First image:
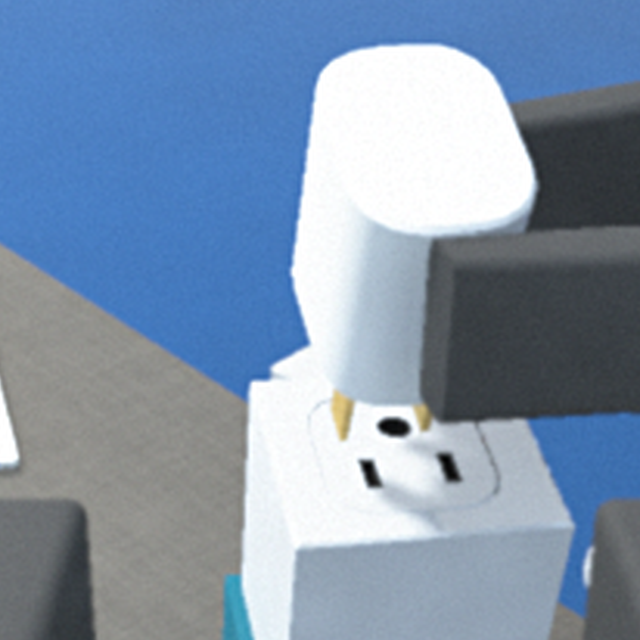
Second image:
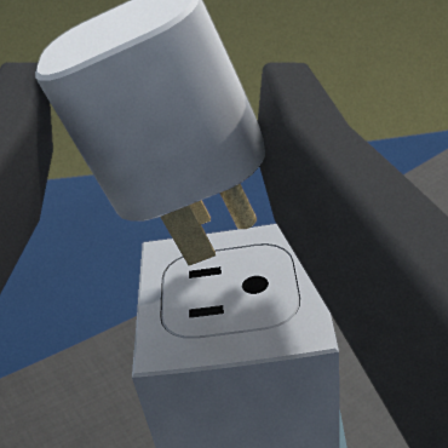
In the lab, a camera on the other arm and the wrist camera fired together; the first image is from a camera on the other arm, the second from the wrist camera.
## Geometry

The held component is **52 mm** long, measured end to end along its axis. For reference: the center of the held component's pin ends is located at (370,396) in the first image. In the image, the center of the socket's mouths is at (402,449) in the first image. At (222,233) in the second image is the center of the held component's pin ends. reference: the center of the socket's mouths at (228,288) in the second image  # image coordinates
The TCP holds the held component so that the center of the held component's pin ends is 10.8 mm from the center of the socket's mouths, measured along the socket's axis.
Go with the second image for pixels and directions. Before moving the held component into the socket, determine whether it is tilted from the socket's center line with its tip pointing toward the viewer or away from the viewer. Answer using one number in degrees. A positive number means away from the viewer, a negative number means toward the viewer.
-1
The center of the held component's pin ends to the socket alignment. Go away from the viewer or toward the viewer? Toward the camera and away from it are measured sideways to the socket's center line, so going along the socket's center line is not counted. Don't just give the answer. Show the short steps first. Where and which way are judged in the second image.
The second image: tip at (222,233), socket at (228,288)
The first image: tip at (370,396), socket at (402,449)
Let g be the gap along the axis, d the offset away from the second image's camera, and s the offset to the right in the second image
s ≈ 0.7 mm
In the second image it looks 12.0 mm out along the axis: 0.73 g + 0.68 d = 12.0
In the first image it looks 7.5 mm out along the axis: 0.79 g - 0.23 d + 0.58 s = 7.5
Solving: g = 10.8 mm, d = 6.1 mm
Final answer: toward
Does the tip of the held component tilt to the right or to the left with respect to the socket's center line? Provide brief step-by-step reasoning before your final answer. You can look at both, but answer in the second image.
Tip at (222,233)
50 mm back along its center line: (118,36)
If it were straight, that would be at (182,18)
The difference has a component of 66.1 px to the left
At about 5.44 px/mm, that's 66.1 / 5.44 = 12.2 mm
Its rear end leans asin(12.2 / 50) = 14° that way, so its tip points to the right
Final answer: right
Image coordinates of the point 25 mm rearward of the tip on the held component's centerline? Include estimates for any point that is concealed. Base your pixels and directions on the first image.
(394,282)
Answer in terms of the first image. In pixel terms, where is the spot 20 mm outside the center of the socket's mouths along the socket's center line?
(416,345)
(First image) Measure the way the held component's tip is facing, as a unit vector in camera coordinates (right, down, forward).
[-0.09, 0.52, 0.85]
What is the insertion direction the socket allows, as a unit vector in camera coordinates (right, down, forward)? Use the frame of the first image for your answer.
[-0.06, 0.71, 0.70]
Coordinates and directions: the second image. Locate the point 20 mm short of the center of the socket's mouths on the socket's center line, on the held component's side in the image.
(216,217)
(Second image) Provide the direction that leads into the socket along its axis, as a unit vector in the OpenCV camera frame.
[0.21, 0.87, 0.45]
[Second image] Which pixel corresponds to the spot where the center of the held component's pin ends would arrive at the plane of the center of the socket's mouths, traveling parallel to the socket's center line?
(228,270)
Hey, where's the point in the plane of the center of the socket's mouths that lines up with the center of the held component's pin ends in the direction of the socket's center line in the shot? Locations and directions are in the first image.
(364,451)
